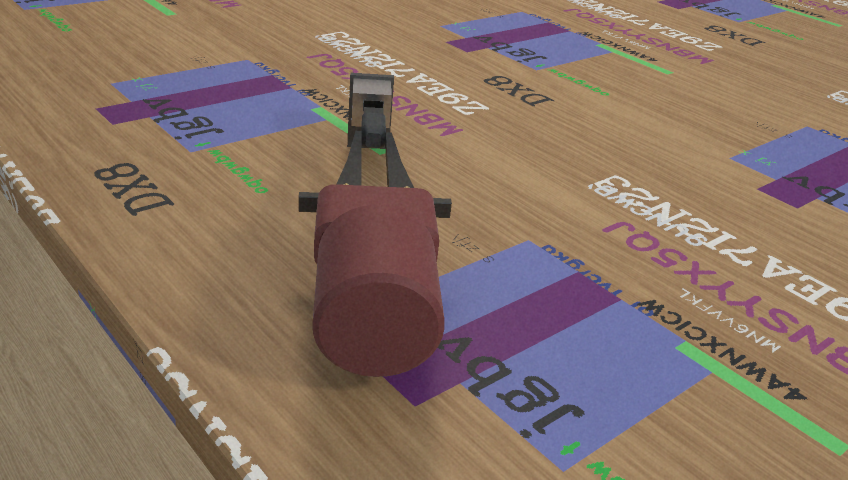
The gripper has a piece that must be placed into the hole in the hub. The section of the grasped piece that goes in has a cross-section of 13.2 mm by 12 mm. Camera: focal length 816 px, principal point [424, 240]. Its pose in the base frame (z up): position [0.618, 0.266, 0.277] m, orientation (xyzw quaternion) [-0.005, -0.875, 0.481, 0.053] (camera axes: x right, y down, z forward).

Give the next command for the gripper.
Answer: It's lined up and straight, so push it straight in.
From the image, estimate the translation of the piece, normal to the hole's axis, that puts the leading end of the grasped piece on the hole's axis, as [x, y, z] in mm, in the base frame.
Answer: [0.0, 0.0, -0.1]
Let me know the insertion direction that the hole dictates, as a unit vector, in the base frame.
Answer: [0.00, -1.00, 0.00]
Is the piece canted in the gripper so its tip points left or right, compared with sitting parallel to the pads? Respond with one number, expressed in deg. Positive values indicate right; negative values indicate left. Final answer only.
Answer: 1
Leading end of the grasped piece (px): [373, 115]
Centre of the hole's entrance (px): [373, 109]
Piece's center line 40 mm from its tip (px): [373, 140]
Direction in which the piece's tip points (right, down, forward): [-0.05, -0.54, 0.84]
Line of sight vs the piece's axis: 24 degrees
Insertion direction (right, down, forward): [-0.06, -0.54, 0.84]
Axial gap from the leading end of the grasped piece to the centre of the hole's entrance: 11.3 mm
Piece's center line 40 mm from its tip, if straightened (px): [373, 140]
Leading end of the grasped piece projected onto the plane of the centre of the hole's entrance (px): [373, 108]
